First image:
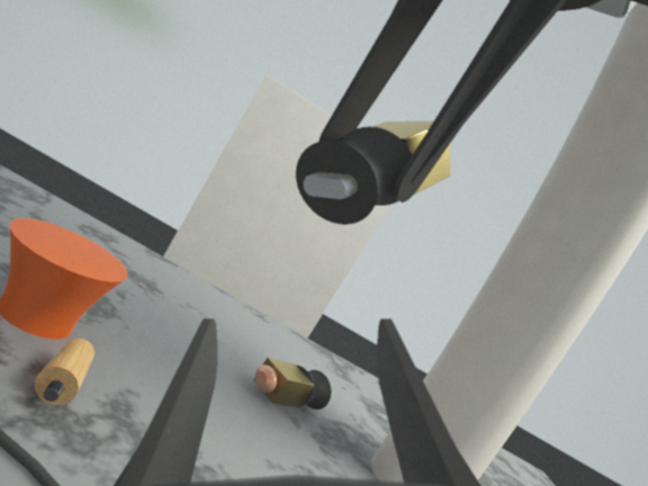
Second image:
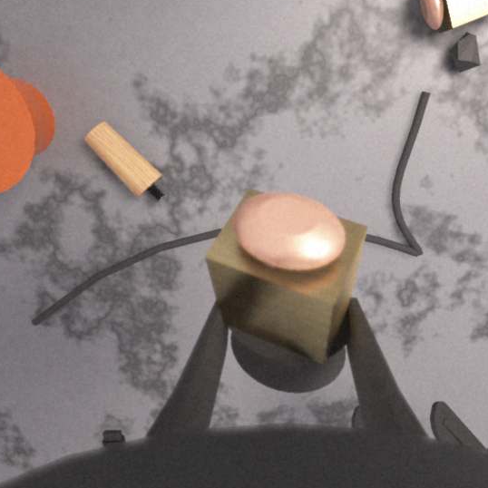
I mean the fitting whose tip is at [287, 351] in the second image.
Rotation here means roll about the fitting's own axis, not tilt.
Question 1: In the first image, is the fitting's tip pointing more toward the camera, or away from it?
Toward
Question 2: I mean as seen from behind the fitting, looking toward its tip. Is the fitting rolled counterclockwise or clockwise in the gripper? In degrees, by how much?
Clockwise, 23°
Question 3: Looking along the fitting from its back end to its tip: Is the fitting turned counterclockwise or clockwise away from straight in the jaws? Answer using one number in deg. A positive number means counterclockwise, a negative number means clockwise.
-23
